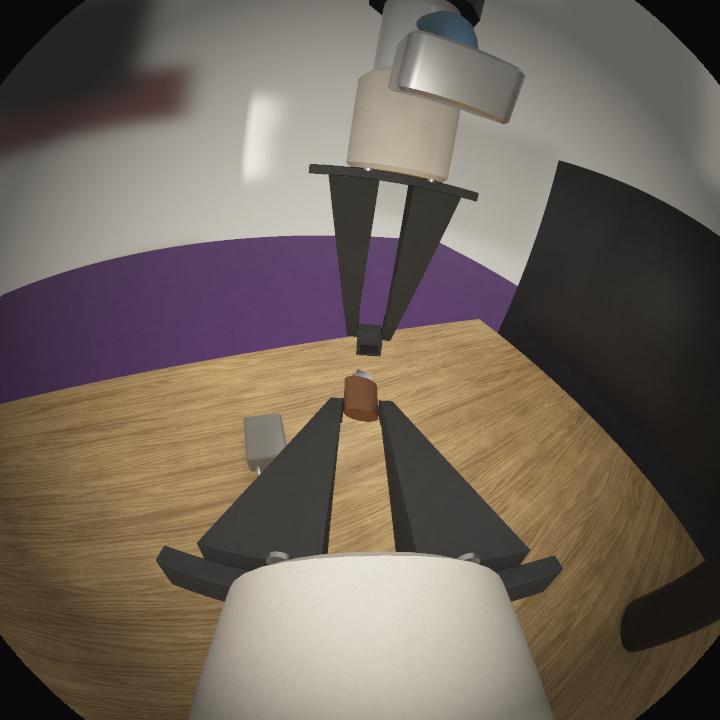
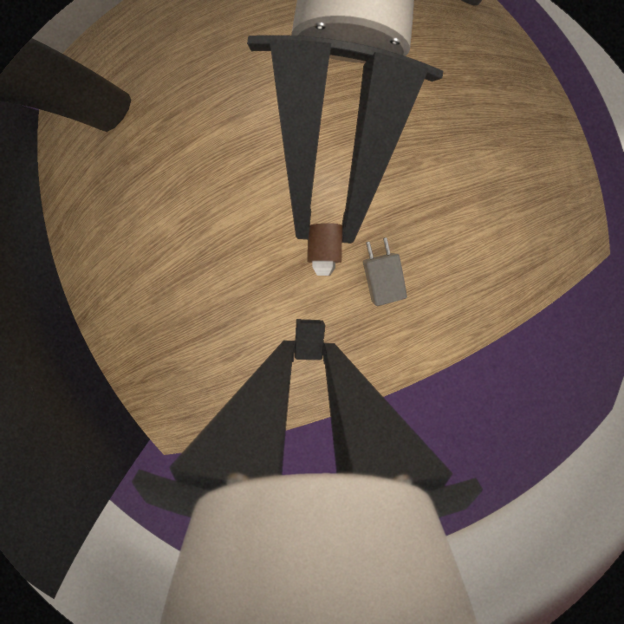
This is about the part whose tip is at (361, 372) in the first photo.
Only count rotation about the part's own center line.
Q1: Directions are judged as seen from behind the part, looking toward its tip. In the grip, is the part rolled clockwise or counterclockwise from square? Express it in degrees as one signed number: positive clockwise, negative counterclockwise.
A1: 25
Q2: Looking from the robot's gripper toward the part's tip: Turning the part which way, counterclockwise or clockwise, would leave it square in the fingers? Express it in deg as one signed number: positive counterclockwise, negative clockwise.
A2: 25
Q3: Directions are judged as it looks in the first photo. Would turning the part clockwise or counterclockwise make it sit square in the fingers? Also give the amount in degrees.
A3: Counterclockwise, 25 deg
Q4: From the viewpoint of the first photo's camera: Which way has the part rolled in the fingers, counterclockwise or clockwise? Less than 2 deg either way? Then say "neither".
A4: Clockwise
